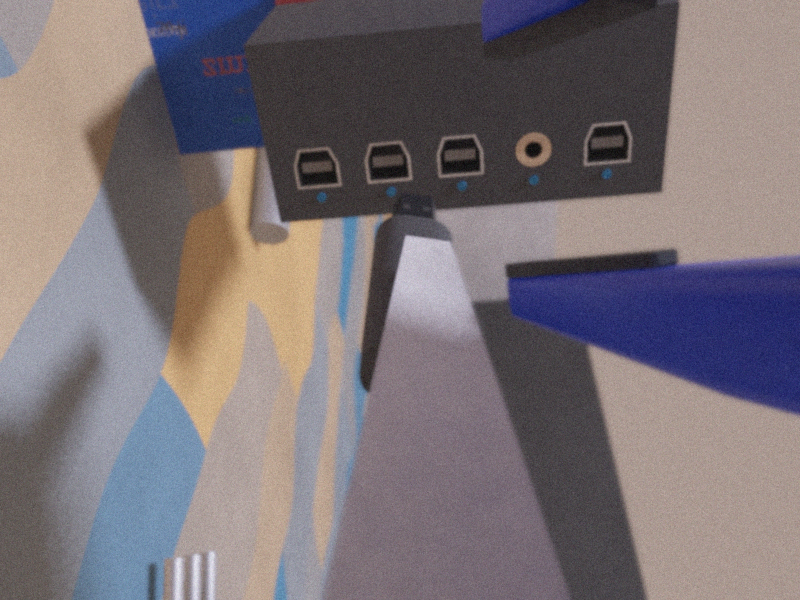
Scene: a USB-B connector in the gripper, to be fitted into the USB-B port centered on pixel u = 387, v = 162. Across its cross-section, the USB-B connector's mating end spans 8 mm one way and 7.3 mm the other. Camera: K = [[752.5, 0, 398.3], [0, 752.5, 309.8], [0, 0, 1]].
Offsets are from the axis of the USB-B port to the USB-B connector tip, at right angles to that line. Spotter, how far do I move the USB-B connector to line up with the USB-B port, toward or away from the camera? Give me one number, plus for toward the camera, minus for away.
-1 mm

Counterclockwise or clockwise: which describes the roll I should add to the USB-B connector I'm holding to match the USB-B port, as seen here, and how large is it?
Counterclockwise, 14°.

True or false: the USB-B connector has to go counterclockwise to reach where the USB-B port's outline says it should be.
True.

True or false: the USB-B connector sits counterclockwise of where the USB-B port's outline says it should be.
False.

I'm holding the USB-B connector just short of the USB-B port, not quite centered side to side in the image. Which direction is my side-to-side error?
Rightward.

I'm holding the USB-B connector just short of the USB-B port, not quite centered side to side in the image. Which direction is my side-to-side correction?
Leftward.
